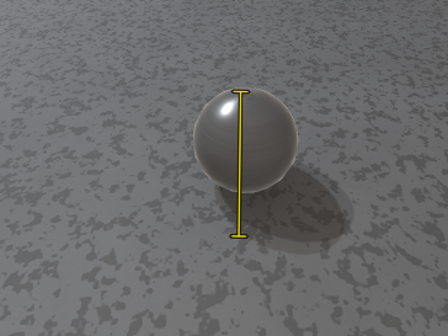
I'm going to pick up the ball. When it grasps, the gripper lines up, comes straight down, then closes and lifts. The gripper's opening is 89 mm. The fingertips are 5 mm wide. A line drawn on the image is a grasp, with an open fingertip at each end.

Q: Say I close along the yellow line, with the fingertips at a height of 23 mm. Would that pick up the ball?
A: Yes.
